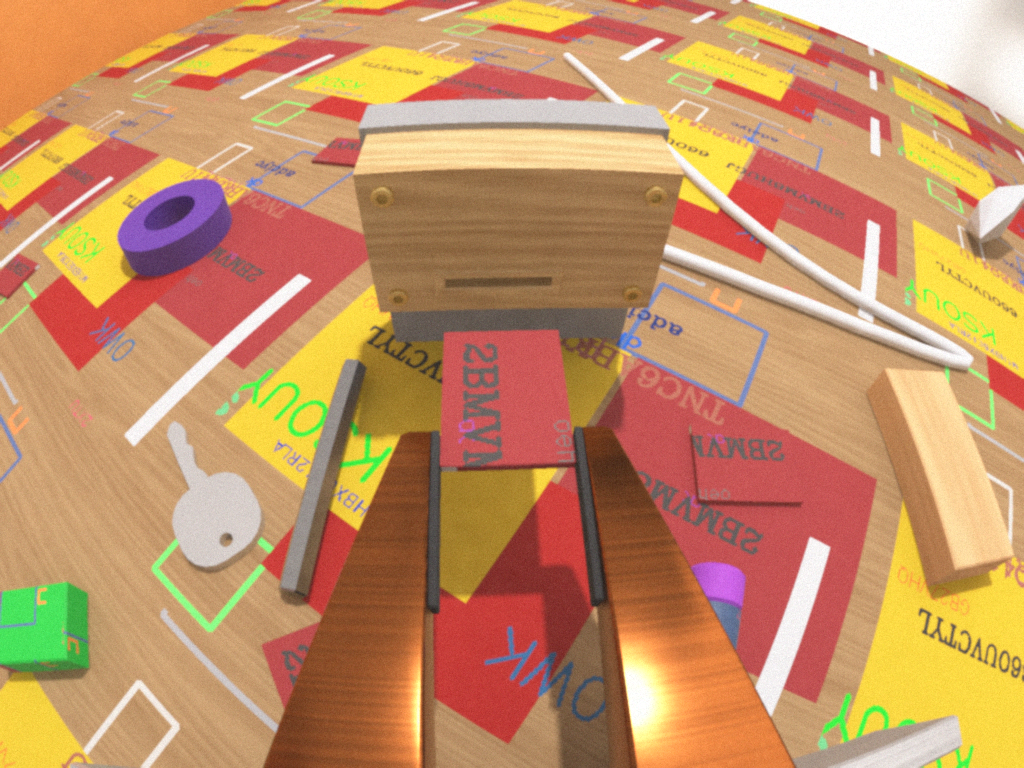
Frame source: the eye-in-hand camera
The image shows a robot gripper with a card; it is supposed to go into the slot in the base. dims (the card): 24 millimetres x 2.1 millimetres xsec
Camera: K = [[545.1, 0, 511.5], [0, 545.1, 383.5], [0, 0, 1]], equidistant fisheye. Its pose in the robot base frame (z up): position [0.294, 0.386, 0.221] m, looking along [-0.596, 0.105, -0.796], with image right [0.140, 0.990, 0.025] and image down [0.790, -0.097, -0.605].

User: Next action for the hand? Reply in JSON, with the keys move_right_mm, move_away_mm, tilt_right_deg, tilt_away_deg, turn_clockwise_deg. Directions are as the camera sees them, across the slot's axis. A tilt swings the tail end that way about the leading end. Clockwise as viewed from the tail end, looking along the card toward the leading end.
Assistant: {"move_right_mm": 0.0, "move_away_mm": 0.1, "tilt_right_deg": 0, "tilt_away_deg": 0, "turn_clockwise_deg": 0}

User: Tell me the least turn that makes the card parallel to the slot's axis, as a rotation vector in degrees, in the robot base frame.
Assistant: [0, 0, 0]

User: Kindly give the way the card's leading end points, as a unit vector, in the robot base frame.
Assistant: [-1.00, 0.09, 0.00]

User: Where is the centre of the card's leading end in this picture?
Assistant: (501,333)

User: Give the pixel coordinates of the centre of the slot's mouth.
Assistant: (498,283)

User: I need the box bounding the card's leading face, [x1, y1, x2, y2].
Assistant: [444, 329, 558, 338]

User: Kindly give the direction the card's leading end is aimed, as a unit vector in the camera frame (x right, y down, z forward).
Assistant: [-0.05, -0.79, 0.60]

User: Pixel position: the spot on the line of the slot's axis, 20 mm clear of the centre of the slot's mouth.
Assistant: (502,348)

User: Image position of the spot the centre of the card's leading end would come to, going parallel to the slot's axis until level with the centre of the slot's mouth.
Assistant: (498,283)
